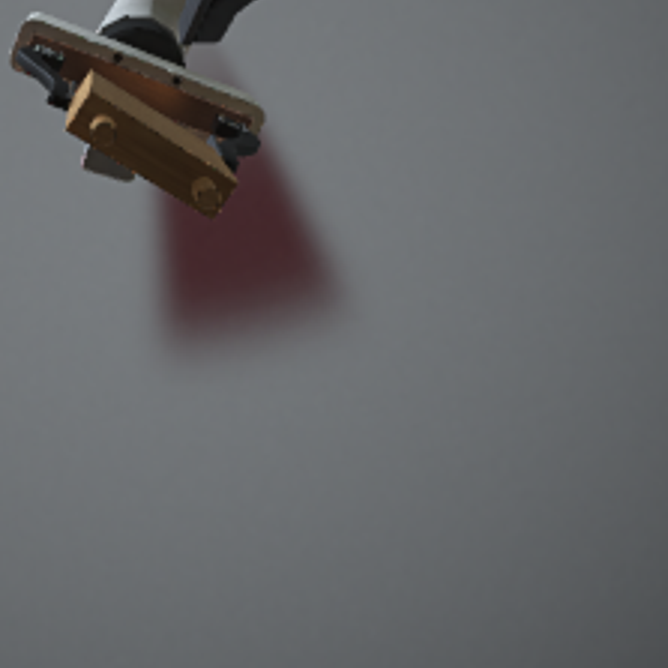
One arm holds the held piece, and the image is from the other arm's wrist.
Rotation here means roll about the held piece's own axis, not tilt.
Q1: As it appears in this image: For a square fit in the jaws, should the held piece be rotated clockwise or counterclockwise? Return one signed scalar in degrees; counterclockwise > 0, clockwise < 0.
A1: 11
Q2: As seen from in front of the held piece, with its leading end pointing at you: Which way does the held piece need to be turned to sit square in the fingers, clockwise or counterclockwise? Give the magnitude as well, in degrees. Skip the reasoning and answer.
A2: 11° counterclockwise
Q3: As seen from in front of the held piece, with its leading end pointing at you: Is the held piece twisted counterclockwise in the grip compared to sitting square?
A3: No
